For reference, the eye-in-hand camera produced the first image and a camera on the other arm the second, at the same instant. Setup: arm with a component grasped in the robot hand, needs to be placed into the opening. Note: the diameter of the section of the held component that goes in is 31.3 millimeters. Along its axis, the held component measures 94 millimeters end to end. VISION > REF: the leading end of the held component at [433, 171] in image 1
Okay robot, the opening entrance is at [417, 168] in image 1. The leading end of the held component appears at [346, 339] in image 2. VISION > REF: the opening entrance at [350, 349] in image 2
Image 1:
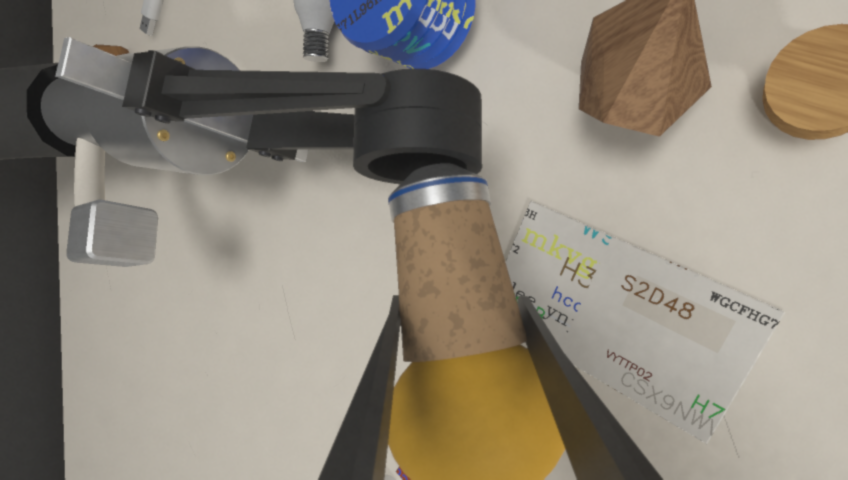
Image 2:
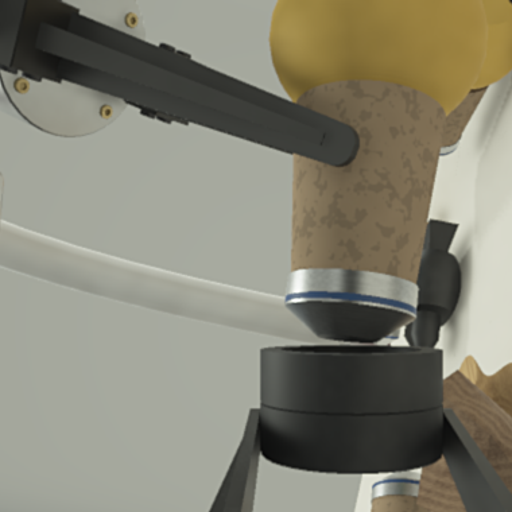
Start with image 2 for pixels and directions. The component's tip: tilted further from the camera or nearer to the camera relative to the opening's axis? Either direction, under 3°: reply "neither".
nearer
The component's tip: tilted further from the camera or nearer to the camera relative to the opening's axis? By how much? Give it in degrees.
8° nearer
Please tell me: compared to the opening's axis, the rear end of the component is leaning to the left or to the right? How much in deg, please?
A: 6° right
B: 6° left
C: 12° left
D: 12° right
A
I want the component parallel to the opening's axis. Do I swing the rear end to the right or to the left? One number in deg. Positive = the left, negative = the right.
+6
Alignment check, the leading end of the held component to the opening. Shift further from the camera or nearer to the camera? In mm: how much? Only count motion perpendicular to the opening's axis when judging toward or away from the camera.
6.5 mm nearer
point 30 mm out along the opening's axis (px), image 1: [416, 260]
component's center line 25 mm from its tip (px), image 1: [447, 248]
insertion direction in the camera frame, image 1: [0.01, -0.99, 0.16]
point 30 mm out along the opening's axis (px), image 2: [350, 217]
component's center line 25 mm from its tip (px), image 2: [357, 237]
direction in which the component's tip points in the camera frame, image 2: [-0.11, 0.99, -0.12]
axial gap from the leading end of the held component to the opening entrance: 2.0 mm
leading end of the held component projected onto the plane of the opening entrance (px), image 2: [346, 347]
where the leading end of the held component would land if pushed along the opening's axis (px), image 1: [433, 165]
